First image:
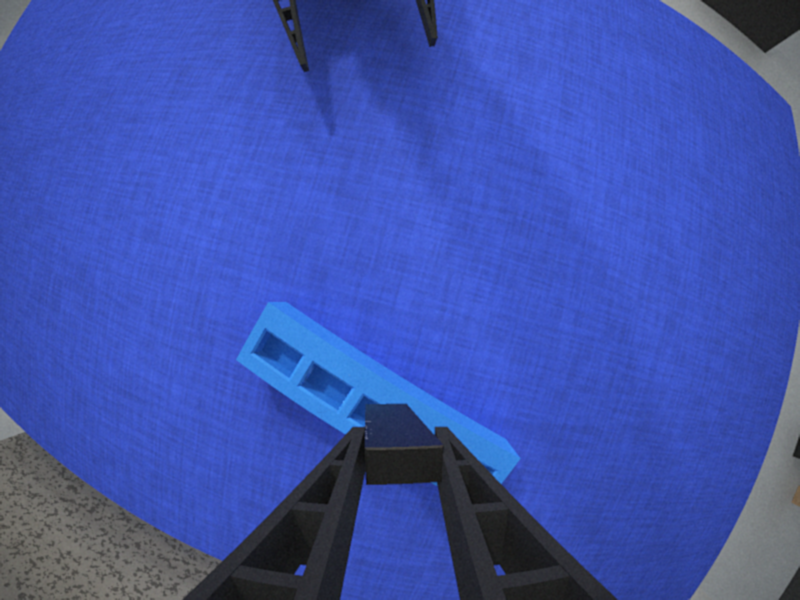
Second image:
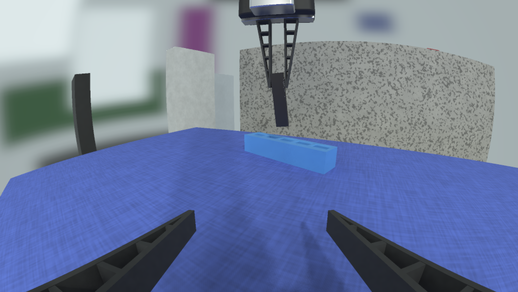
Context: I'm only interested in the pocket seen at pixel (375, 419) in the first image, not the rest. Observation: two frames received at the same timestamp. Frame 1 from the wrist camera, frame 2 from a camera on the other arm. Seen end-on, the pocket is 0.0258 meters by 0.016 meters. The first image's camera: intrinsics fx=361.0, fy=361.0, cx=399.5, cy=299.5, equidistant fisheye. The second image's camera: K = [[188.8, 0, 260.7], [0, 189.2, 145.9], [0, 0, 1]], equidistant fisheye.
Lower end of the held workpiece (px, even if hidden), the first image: (386, 413)
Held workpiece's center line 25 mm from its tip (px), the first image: (389, 423)
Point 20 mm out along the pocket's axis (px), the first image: (373, 431)
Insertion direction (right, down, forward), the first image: [0.00, 0.00, 1.00]
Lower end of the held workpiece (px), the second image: (282, 125)
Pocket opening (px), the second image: (286, 139)
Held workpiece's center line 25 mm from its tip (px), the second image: (281, 111)
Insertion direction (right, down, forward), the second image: [0.00, 0.97, 0.25]
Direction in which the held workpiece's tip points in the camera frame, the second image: [0.13, 0.92, 0.37]
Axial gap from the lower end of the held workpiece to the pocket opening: 25.4 mm
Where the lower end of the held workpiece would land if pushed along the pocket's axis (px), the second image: (282, 140)
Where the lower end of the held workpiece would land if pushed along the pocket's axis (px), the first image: (387, 399)
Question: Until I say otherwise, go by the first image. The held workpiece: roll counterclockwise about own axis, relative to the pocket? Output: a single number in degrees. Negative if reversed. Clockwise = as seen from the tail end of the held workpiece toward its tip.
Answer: 33
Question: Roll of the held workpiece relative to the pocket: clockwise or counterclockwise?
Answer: Counterclockwise
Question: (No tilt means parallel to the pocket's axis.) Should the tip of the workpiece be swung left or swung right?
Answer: It should be swung right.
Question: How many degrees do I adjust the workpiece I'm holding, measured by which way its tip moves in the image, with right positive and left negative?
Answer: 4°
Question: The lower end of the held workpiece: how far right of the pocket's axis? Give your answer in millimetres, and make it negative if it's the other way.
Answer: 4.9
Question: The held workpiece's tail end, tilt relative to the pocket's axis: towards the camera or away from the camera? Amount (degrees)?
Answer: 10° towards
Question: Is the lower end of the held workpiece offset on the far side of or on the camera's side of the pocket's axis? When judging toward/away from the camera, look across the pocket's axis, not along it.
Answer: Camera's side
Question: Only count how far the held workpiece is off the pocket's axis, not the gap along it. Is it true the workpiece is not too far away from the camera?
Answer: Yes
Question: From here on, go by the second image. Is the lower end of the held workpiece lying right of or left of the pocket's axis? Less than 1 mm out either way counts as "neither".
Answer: Left
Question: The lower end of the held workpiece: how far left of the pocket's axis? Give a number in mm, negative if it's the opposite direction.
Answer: 8.0
